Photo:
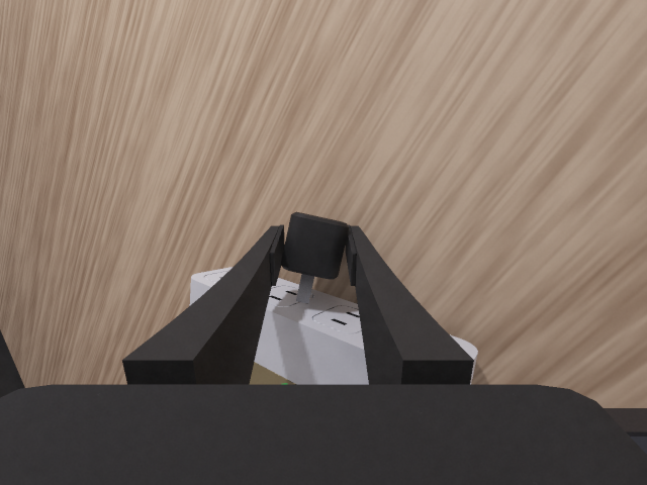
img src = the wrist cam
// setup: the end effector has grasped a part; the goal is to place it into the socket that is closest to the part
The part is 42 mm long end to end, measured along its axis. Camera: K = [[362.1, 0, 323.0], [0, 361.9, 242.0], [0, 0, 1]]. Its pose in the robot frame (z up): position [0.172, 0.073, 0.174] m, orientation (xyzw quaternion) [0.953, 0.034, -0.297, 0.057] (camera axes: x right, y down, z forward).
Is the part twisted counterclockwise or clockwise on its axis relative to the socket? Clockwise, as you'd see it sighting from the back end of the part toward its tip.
Counterclockwise
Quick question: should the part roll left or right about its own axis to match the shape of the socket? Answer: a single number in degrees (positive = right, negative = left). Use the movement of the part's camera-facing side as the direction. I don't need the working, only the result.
-35
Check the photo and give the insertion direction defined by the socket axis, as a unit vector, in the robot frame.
[-0.10, -1.00, 0.00]
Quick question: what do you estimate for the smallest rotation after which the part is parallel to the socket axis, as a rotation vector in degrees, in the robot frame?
[8, -1, 2]
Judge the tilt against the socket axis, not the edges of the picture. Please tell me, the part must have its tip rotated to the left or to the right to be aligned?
To the right.
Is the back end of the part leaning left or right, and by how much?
Right, 6°
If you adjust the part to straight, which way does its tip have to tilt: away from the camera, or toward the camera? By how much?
Away from the camera, 5 degrees
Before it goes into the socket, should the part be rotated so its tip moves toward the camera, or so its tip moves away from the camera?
It should be rotated so its tip moves away from the camera.
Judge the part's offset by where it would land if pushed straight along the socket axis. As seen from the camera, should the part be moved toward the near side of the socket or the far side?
far
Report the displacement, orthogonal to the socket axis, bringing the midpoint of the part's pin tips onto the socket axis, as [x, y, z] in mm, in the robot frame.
[-13.1, 1.3, -0.9]
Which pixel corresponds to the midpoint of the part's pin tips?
[302, 299]
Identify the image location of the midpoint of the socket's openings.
[283, 295]
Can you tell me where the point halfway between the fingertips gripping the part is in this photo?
[315, 238]
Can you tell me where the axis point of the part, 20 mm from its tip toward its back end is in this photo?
[311, 260]
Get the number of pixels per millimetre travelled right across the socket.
1.9
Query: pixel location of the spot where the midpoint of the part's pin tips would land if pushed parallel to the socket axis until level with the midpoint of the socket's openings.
[302, 302]
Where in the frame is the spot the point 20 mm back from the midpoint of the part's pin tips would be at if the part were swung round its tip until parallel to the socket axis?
[306, 260]
